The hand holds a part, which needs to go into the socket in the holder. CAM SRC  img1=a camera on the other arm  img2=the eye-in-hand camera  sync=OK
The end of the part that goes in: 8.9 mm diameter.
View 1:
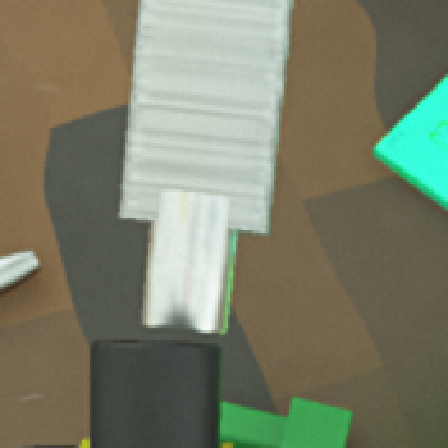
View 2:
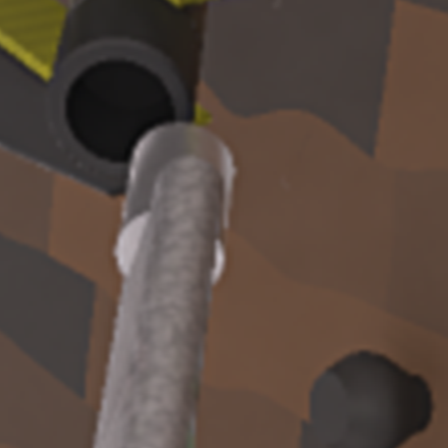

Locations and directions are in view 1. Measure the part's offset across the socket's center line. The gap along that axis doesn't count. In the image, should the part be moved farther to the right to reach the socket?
No
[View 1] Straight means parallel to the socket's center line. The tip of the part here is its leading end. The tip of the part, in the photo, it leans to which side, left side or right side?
left
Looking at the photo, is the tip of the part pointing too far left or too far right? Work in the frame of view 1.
It's pointing too far left.
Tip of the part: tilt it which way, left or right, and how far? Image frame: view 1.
5° to the right
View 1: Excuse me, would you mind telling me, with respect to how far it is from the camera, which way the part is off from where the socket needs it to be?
Too far from the camera
